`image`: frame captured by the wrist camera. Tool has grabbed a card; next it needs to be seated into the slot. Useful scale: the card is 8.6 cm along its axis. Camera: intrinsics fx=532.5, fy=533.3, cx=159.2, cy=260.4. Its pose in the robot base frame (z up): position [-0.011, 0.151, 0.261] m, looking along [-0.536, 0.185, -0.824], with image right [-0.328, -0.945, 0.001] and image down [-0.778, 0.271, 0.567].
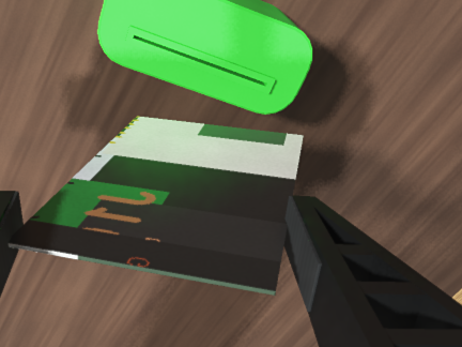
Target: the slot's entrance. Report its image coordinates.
[201, 61]
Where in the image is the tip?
[217, 126]
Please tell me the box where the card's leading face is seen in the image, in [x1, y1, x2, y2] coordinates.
[141, 116, 298, 137]
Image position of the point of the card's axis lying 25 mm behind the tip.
[200, 154]
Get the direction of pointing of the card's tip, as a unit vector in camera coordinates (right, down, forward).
[0.28, -0.52, 0.81]
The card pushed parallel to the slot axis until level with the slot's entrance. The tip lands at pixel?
[207, 85]
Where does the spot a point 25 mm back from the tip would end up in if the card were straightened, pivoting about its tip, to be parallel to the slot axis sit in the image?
[225, 158]
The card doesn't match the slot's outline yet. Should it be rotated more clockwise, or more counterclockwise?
It should be rotated more clockwise.
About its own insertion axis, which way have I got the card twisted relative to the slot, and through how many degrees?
Counterclockwise, through 17.9 degrees.
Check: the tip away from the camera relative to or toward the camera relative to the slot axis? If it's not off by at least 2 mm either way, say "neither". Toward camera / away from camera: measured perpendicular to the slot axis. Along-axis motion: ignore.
Away
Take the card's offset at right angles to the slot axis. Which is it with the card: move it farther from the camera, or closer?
Move it closer to the camera, 9.4 mm.
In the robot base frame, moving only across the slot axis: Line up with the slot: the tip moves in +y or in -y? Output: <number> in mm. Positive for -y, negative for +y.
0.6
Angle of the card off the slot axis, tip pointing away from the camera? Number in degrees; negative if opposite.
6.8
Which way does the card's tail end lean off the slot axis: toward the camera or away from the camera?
Toward
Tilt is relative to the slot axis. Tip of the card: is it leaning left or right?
Right.
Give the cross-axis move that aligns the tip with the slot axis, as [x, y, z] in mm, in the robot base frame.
[9.4, -0.6, 0.0]
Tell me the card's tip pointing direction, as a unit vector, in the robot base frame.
[-0.12, -0.25, -0.96]
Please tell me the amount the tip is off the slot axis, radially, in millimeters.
9.4 mm
